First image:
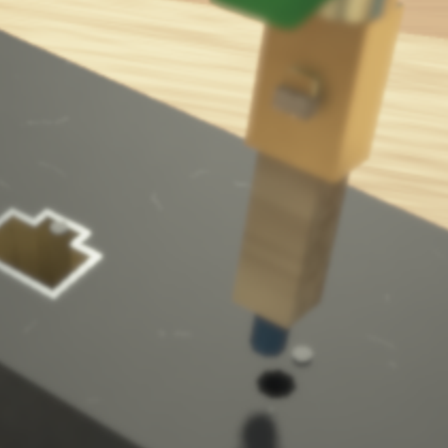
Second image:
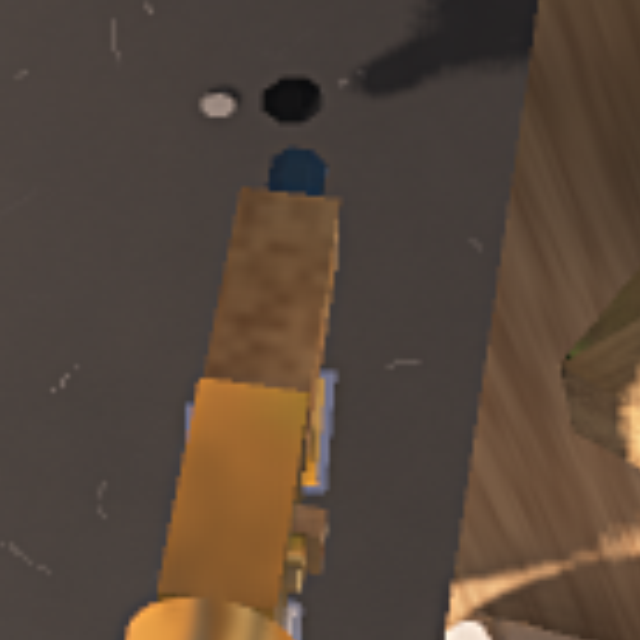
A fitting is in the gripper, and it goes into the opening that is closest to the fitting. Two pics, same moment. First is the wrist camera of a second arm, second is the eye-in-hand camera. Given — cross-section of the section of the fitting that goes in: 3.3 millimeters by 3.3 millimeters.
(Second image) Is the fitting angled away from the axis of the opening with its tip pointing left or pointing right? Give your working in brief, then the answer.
Tip at (299, 166)
30 mm back along its center line: (230, 564)
If it were straight, that would be at (348, 569)
The difference has a component of 117.2 px left
At about 19.26 px/mm, that's 117.2 / 19.26 = 6.1 mm
Its rear end leans asin(6.1 / 30) = 12° that way, so its tip points right
Final answer: right
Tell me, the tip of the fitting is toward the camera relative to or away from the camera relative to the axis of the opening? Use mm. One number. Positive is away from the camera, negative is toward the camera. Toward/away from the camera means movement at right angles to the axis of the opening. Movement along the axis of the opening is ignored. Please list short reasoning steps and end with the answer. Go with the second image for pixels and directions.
The second image: tip at (299, 166), opening at (293, 100)
The first image: tip at (267, 347), opening at (276, 384)
Let g be the gap along the axis, d the offset away from the second image's camera, and s the offset to the right in the second image
s ≈ -0.1 mm
In the second image it looks 4.1 mm out along the axis: 0.68 g + 0.73 d = 4.1
In the first image it looks -1.2 mm across the axis (right is positive): -0.93 d - 0.38 s = -1.2
Solving: g = 4.6 mm, d = 1.3 mm
Final answer: 1.3
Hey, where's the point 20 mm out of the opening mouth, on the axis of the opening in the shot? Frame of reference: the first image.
(289, 234)
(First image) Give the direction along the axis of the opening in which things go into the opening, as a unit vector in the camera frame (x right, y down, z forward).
[0.04, 0.67, 0.74]
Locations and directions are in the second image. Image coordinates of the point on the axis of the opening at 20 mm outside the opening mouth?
(323, 340)
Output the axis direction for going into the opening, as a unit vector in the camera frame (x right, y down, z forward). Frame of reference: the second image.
[0.04, -0.65, 0.76]
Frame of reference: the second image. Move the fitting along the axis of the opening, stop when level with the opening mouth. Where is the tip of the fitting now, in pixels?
(293, 115)
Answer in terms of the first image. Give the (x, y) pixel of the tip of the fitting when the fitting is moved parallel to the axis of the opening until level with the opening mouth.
(264, 378)
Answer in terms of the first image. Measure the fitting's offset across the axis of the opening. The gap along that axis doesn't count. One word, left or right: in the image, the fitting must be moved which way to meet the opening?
right
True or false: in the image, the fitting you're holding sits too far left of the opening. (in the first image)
True
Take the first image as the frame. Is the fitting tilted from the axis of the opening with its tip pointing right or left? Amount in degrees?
left, 5°
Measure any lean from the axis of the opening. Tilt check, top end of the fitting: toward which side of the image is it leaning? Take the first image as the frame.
Right
